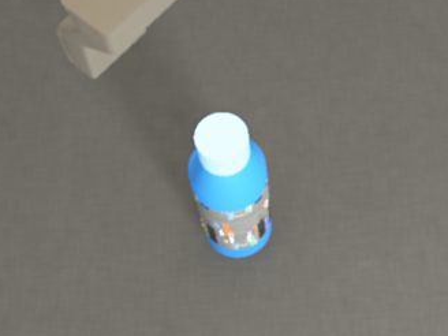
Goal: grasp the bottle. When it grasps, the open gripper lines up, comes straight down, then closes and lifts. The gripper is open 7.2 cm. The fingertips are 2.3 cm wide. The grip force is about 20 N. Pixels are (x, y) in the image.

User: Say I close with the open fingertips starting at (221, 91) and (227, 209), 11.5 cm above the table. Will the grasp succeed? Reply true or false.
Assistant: true
